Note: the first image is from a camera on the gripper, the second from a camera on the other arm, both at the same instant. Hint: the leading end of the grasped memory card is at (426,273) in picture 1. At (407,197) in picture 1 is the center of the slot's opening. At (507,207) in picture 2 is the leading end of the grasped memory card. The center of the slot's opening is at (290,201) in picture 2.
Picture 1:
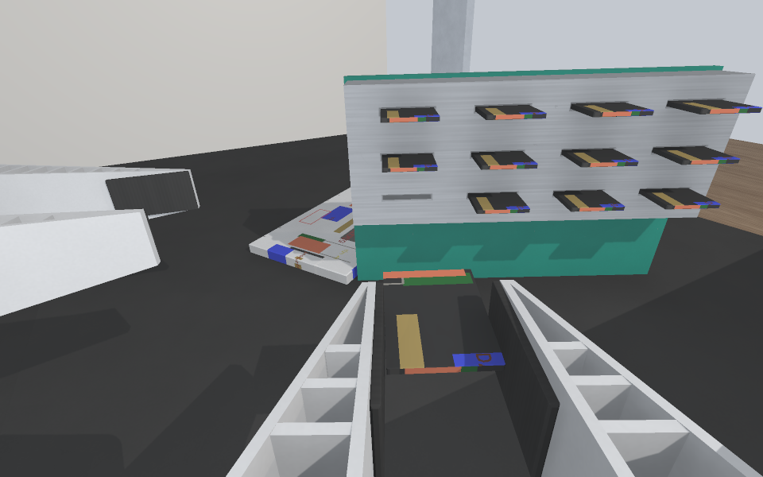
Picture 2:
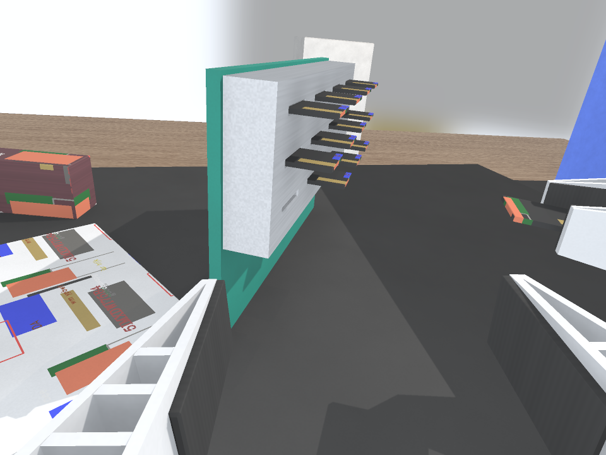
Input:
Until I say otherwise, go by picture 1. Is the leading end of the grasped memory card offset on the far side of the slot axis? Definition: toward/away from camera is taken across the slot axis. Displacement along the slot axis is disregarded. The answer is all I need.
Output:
No

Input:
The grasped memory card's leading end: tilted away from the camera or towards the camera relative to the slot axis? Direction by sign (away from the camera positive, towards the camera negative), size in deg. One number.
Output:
-3.9

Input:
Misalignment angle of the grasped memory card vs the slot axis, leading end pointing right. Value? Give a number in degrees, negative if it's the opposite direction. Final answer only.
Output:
-0.5

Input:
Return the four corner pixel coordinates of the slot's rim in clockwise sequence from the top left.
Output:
(382,195), (431,194), (431,199), (382,200)

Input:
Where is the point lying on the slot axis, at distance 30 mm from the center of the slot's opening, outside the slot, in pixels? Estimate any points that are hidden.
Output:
(410,224)

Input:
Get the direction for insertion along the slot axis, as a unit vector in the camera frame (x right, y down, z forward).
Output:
[0.00, -0.47, 0.88]

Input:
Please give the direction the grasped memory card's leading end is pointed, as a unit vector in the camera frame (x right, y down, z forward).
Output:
[-0.02, -0.53, 0.85]

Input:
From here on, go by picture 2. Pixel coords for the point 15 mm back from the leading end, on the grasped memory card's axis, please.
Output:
(547,216)

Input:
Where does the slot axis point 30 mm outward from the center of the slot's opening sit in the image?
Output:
(356,213)

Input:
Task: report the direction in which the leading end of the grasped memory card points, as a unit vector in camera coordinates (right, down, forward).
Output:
[-0.96, -0.23, 0.16]

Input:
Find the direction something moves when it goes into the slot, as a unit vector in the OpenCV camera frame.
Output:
[-0.96, -0.18, 0.20]

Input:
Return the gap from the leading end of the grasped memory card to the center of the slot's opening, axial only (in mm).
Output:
88.2

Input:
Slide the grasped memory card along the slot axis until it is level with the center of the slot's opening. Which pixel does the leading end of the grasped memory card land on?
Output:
(292,172)

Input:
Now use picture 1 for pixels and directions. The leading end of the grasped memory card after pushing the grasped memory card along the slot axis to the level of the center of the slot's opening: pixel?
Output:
(407,171)

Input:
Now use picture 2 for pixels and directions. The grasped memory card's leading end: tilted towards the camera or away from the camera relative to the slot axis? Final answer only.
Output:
Towards

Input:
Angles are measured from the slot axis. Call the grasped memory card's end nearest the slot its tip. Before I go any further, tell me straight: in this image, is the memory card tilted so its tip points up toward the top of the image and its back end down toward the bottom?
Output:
Yes

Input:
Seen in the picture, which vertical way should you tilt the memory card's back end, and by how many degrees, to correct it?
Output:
Up, 3.1°
